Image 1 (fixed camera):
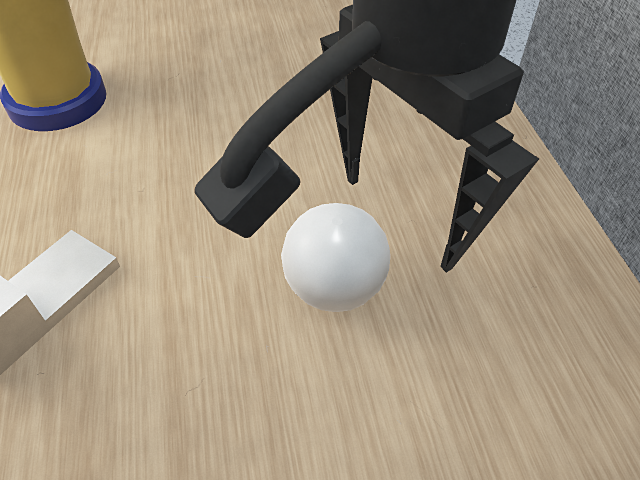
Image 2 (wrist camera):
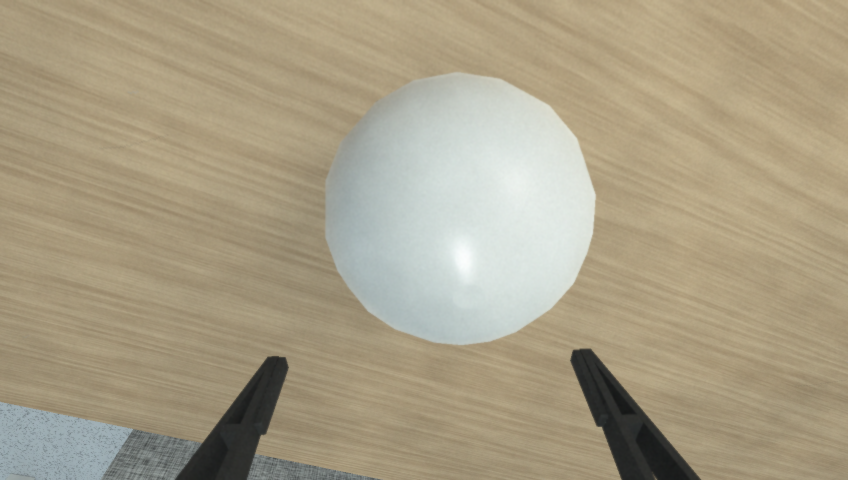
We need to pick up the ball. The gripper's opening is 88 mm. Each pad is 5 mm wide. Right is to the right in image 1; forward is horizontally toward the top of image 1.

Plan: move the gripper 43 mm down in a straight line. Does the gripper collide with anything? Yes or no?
No
